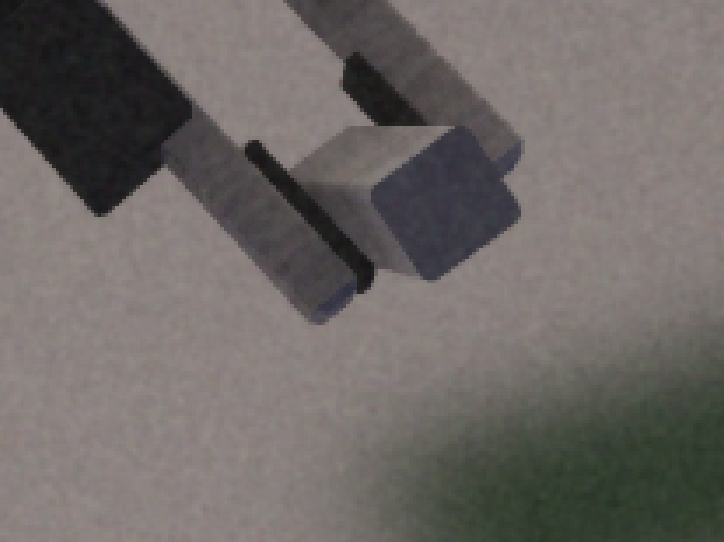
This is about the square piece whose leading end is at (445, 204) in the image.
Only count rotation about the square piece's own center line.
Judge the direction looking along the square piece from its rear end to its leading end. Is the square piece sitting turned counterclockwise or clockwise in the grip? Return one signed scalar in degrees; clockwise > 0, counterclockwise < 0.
-4
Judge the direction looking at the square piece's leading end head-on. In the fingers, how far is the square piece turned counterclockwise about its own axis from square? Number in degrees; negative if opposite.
-4
